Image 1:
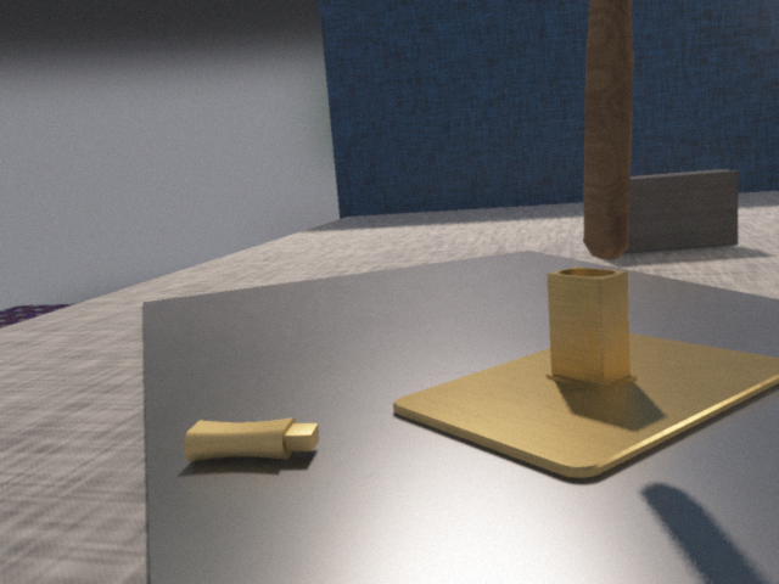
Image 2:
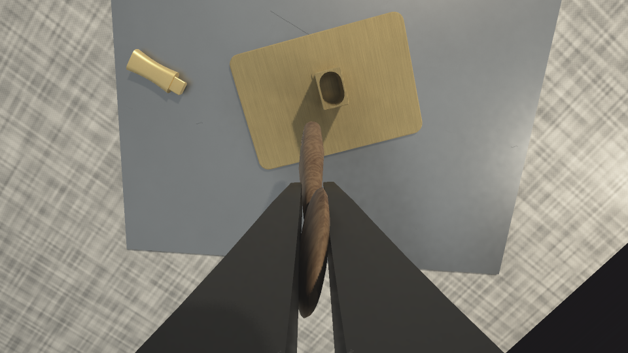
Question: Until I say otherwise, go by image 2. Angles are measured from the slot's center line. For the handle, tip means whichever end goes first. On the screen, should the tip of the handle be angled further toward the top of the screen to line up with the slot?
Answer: No
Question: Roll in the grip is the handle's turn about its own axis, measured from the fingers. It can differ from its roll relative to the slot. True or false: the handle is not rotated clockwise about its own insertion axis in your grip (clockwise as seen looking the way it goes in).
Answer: False
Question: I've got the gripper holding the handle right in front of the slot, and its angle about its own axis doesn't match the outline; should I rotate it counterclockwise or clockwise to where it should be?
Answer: Rotate it 26° counterclockwise.
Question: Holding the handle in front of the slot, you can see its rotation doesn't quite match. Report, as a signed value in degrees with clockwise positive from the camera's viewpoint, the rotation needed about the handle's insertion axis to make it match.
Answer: -26 degrees
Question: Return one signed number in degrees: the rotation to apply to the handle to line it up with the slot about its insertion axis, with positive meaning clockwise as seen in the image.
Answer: -26
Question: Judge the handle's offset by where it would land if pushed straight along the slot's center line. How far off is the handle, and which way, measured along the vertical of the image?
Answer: 25.7 mm toward the bottom
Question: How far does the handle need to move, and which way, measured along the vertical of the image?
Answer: 25.7 mm toward the top
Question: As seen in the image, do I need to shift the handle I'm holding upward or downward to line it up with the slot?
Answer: upward
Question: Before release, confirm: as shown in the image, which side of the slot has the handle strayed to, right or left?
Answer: Left
